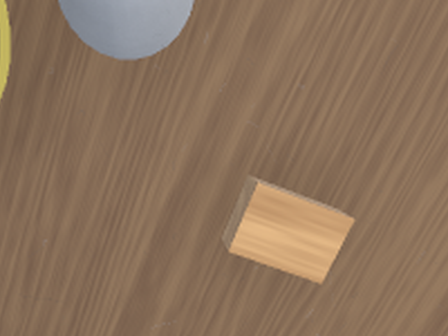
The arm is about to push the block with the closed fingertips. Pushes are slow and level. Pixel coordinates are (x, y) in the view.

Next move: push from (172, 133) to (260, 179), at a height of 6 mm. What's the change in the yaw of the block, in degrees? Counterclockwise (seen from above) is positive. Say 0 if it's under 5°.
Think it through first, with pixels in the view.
In the view, it goes mostly right.
The center of mass is at (284, 229).
The push's line passes above the center of mass.
Pushing right, above the center of mass, turns it clockwise.
Answer: -12
